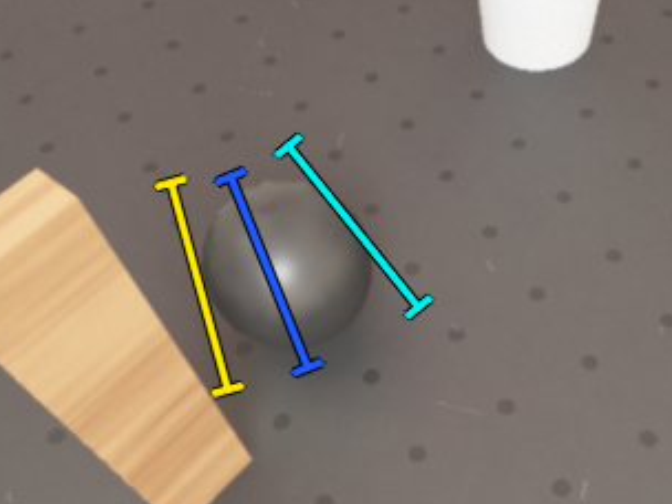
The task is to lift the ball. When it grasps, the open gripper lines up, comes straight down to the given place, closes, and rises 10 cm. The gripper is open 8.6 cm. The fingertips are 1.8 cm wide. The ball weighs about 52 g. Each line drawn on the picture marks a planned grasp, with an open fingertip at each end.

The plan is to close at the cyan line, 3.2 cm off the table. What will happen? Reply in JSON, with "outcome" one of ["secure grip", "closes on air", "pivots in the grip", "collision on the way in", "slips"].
{"outcome": "slips"}
